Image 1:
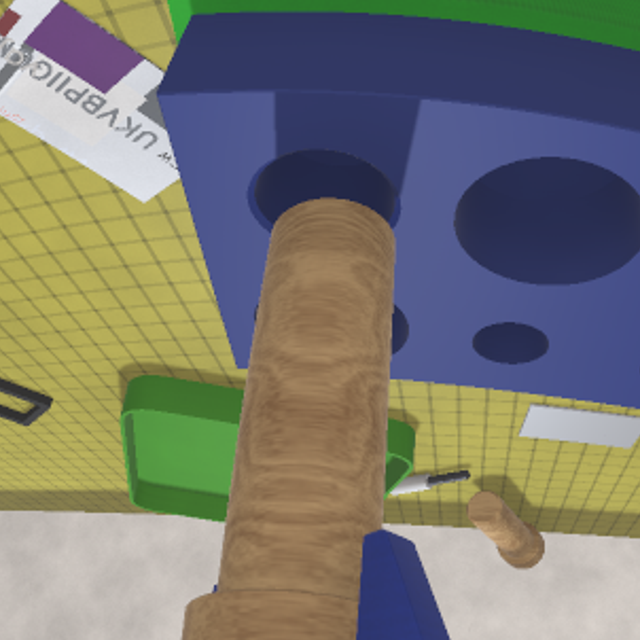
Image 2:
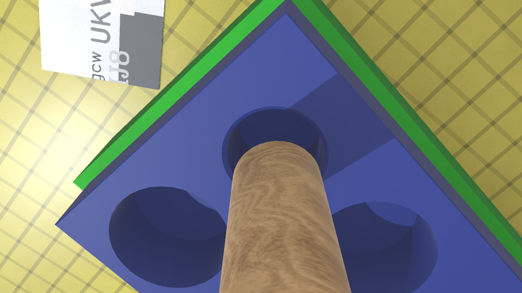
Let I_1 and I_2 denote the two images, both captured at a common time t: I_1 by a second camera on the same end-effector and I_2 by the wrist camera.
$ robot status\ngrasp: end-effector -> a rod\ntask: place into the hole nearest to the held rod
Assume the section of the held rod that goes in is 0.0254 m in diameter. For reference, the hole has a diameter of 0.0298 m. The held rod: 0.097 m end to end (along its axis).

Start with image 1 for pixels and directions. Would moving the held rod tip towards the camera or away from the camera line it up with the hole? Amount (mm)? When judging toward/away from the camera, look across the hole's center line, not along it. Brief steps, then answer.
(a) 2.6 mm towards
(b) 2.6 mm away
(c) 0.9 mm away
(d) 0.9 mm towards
Image 1: leading end at [333, 237], hole at [323, 204]
Image 2: leading end at [276, 178], hole at [274, 156]
Let g be the gap along the axis, d the offset away from image 1's camera, and s the offset to the right in image 1
s ≈ 3.1 mm
In image 1 it looks 6.6 mm out along the axis: 0.73 g + 0.68 d - 0.01 s = 6.6
In image 2 it looks 1.3 mm across the axis (right is positive): -0.76 d + 0.65 s = 1.3
Solving: g = 8.2 mm, d = 0.9 mm
=> d

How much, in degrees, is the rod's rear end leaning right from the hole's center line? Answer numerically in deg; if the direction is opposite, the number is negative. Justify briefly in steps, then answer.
Leading end at [333, 237]
50 mm back along its center line: [311, 447]
If it were straight, that would be at [303, 456]
The difference has a component of 6.9 px right
At about 5.8 px/mm, that's 6.9 / 5.8 = 1.2 mm
Its rear end leans asin(1.2 / 50) = 1° that way, so its leading end points left
=> 1

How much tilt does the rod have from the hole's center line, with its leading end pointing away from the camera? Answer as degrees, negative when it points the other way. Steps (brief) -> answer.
If it were straight, the rod would be seen about 50° from end-on
It's seen about 45° from end-on
Its rear end leans 50 - 45 = 5° towards the camera, so its leading end points away from the camera
=> 5
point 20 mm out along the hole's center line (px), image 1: [311, 276]
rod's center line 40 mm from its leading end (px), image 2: [282, 265]
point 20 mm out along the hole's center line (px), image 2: [271, 189]
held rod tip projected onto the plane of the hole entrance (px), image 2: [277, 165]
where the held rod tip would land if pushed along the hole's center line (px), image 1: [337, 209]

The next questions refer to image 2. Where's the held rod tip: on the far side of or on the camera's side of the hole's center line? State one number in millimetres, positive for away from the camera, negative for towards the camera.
3.0

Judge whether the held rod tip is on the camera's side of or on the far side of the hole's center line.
far side
